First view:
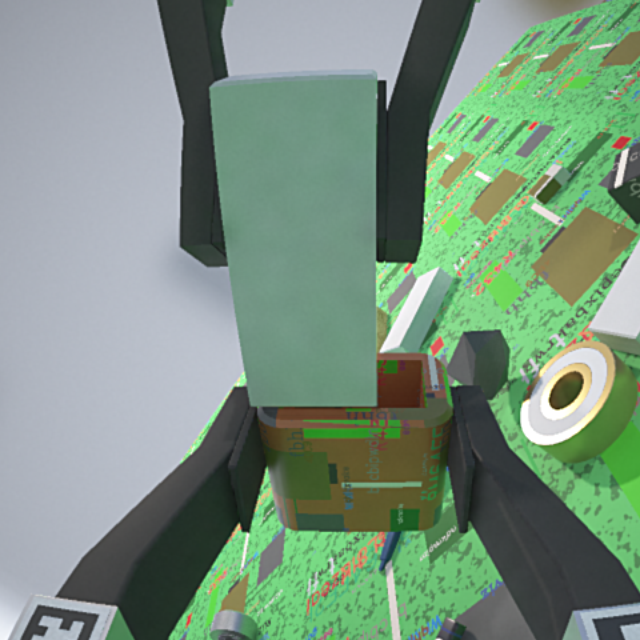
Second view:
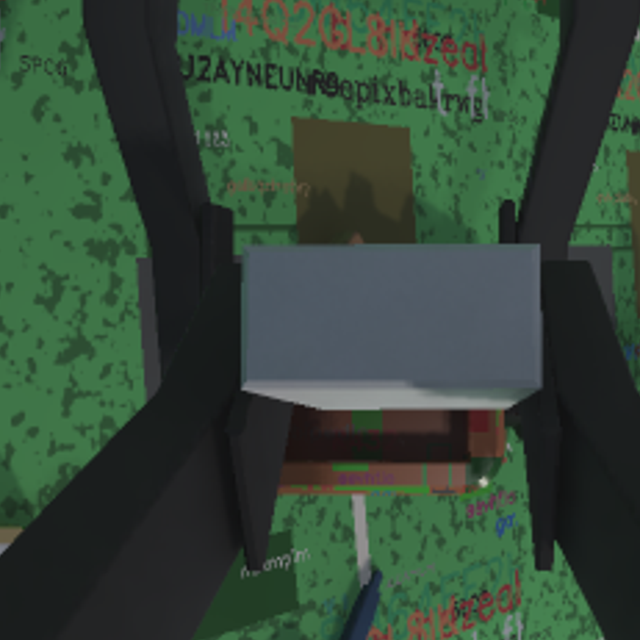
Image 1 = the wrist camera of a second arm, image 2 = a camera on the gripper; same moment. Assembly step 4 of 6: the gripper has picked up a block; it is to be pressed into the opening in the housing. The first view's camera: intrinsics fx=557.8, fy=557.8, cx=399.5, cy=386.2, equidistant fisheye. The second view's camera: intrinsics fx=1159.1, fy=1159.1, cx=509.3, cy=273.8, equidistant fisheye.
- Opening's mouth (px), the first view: (353, 382)
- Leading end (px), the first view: (315, 390)
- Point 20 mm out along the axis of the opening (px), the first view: (351, 314)
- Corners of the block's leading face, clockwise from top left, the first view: (263, 375), (373, 374), (373, 406), (254, 406)
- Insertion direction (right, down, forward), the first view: [-0.02, 0.80, 0.60]
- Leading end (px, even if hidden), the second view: (414, 364)
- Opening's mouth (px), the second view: (359, 400)
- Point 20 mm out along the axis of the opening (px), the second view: (348, 396)
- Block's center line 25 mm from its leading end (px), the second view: (408, 352)
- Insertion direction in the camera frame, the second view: [-0.05, 0.14, 0.99]
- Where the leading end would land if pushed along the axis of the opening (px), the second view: (414, 365)
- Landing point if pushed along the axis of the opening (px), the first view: (316, 396)
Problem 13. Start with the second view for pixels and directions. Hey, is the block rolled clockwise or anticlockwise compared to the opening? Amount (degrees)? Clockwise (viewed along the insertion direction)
0°
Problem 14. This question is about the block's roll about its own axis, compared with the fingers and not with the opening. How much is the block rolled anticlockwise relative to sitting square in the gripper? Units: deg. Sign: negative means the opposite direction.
0
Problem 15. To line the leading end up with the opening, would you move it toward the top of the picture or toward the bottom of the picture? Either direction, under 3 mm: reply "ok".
Down
